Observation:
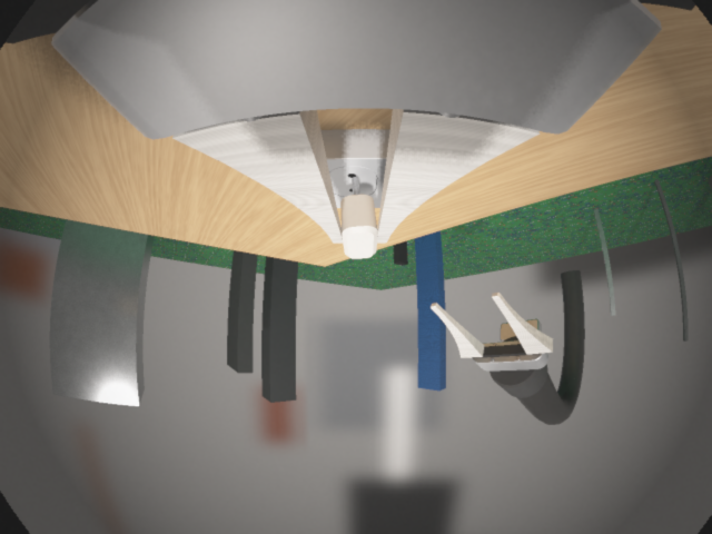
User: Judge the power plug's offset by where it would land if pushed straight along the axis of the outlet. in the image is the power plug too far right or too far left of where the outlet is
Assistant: too far right
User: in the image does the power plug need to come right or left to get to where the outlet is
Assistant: left
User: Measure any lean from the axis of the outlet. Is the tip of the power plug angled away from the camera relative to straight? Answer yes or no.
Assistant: yes
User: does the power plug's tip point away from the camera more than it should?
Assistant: yes
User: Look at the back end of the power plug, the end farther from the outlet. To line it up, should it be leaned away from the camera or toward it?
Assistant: Away
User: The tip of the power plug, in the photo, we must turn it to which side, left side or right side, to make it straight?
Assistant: right
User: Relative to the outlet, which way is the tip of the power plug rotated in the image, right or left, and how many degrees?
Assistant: Left, 4 degrees
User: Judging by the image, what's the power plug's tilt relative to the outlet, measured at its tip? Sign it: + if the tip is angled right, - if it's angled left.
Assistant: -4°
